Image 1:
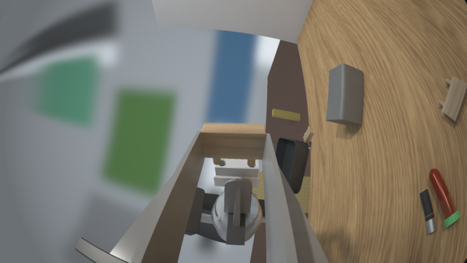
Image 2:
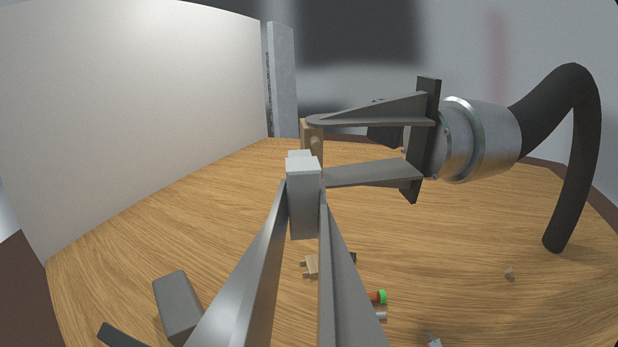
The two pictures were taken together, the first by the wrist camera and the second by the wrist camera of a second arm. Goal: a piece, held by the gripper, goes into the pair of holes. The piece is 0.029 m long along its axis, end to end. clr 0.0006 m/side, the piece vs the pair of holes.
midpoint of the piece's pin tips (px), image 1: [234, 163]
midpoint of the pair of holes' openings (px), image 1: [237, 163]
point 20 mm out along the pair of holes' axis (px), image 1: [237, 143]
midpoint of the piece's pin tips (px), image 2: [317, 165]
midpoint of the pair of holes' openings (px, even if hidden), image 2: [299, 180]
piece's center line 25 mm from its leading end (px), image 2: [309, 147]
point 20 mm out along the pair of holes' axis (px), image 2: [296, 162]
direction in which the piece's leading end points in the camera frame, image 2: [0.15, 0.51, -0.85]
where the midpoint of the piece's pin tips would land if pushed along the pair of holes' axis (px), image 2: [320, 175]
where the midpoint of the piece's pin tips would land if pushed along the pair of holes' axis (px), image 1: [233, 173]

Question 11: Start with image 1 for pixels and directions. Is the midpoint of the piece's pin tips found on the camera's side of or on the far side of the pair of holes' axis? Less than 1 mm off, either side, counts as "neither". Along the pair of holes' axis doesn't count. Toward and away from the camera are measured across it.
camera's side

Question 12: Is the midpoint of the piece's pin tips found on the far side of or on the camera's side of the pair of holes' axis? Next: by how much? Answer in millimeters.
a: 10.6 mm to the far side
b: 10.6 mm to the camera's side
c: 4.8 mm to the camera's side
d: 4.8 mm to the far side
b

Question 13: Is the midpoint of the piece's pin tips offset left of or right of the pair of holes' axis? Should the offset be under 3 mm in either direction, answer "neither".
neither

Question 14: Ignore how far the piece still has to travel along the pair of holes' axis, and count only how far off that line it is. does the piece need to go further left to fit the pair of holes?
no

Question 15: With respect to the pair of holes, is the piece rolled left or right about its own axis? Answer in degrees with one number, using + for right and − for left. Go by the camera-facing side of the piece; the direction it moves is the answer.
-1

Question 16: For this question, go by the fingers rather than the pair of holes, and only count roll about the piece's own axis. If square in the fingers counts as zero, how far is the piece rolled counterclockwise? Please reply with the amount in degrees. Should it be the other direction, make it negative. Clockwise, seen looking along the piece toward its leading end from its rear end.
0
